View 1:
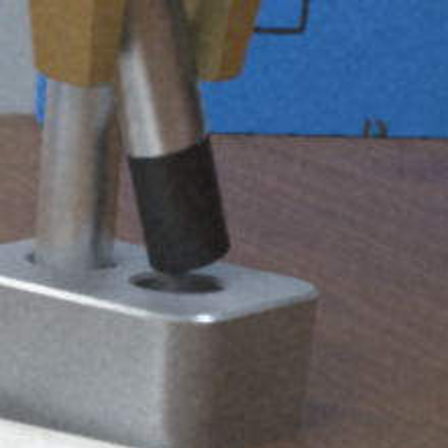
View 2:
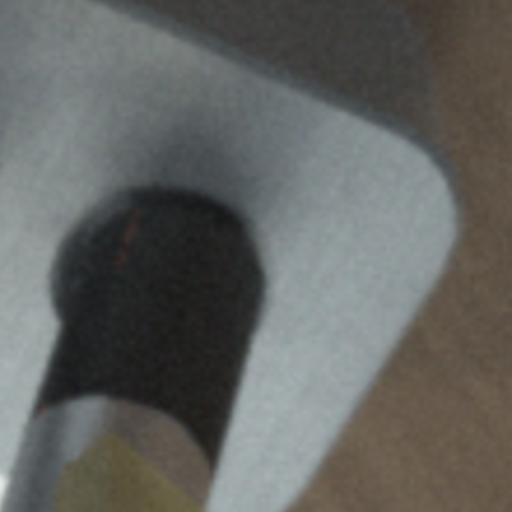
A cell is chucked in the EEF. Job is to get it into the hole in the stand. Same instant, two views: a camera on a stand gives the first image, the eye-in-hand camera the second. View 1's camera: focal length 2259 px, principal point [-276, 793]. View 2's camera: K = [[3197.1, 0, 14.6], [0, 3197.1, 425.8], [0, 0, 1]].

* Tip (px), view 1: [190, 257]
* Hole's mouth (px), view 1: [179, 282]
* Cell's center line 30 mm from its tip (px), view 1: [144, 29]
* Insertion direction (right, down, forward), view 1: [-0.01, 0.90, 0.43]
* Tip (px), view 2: [176, 271]
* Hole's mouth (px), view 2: [162, 282]
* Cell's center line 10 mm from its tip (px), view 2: [138, 393]
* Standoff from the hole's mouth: 2.8 mm
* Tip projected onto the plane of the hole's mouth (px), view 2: [174, 246]
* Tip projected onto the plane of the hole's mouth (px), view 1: [188, 279]

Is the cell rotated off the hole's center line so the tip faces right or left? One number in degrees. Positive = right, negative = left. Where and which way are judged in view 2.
15

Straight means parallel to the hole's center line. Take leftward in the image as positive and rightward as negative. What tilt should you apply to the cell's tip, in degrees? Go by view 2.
15°

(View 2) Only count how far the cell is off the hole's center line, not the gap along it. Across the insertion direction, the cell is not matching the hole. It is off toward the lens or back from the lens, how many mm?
Toward the lens, 2.3 mm.

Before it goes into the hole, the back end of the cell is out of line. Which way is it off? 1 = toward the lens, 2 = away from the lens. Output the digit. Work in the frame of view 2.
2

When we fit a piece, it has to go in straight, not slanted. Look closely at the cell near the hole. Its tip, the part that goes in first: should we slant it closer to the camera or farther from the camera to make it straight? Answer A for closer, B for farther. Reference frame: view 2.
B
